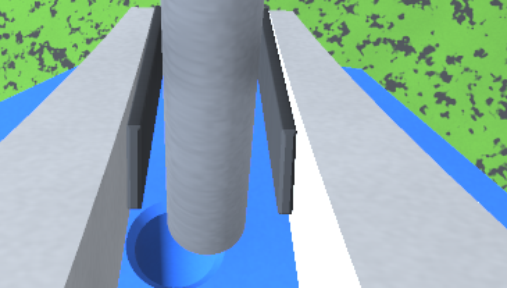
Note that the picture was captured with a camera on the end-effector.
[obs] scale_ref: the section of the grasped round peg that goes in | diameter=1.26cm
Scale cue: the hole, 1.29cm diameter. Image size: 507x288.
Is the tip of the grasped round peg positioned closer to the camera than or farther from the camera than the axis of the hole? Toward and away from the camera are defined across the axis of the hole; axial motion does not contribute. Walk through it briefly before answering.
Tip at (206, 221), hole at (175, 243)
Gap along the axis ≈ 0.2 mm
Pushed straight in, it lands at (206, 222)
Its miss has a component of 21.4 px farther from the camera
Scale that way ≈ 5.75 px/mm
Offset = 21.4 / 5.75 = 3.7 mm
Answer: Farther
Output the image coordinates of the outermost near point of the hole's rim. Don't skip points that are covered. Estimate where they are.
(174, 283)
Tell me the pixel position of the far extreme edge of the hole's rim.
(176, 206)
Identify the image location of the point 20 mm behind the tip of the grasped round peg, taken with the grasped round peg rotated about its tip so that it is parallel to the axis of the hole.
(208, 142)
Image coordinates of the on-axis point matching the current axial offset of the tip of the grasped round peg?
(175, 242)
